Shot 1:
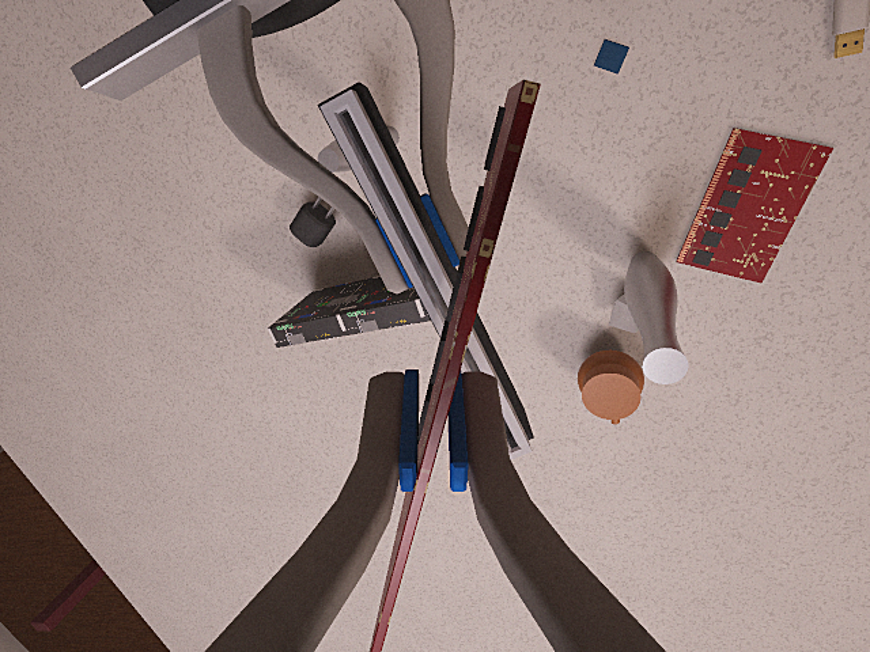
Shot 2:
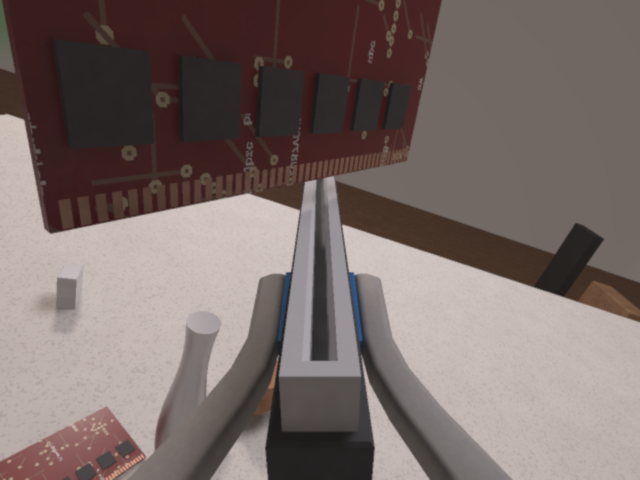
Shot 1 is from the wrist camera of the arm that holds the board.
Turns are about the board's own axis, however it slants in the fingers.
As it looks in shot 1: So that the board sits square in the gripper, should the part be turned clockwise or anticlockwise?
Anticlockwise

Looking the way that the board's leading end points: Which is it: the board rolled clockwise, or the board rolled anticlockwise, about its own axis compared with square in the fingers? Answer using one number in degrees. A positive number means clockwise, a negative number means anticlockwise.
12.7
